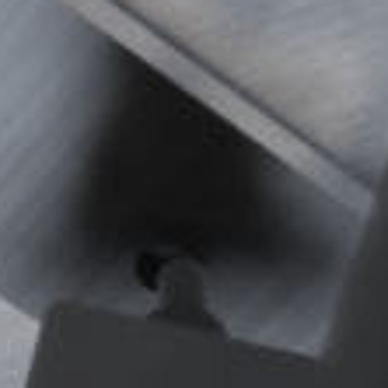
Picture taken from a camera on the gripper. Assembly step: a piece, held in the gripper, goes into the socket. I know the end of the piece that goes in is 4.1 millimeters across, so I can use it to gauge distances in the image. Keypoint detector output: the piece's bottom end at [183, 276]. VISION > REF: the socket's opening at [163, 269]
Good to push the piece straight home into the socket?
No. Move the piece 2 mm to the left. Then guide it straight in.
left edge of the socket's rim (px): [136, 267]
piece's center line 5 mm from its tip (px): [182, 310]
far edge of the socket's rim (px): [162, 292]
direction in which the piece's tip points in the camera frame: [0.03, -0.38, 0.92]
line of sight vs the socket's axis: 34 degrees
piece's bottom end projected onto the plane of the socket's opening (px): [183, 273]
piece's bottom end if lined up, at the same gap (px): [163, 272]
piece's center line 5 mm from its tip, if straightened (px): [181, 311]
